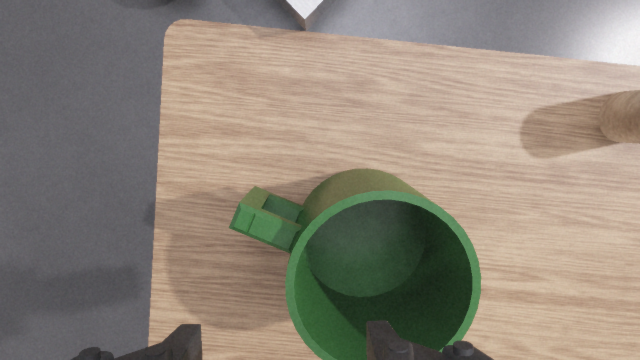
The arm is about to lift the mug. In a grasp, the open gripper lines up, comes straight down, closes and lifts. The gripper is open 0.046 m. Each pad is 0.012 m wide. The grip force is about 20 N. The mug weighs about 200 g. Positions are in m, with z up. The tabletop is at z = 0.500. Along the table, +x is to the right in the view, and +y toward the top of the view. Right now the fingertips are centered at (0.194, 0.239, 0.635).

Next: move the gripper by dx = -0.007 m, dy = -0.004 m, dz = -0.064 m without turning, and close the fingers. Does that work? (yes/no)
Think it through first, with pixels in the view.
Open fingertips: (224, 278) and (334, 276)
Their height above the table: 0.071 m
Way in: clear.
The fingers overlap it by 0.011 m from their tips.
Width at the pads: 0.004 m
Once gripped, the pads press on it head-on.
Weight: about 200 g
Center of mass: (358, 248), 0.031 m horizontally from the middle of where it's gripped
The pads can hold that.
Answer: yes

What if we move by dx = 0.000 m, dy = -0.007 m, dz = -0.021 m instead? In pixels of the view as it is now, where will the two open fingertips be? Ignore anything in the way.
(216, 332) and (358, 330)

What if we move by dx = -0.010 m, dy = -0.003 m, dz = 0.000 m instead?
(165, 356) and (329, 353)
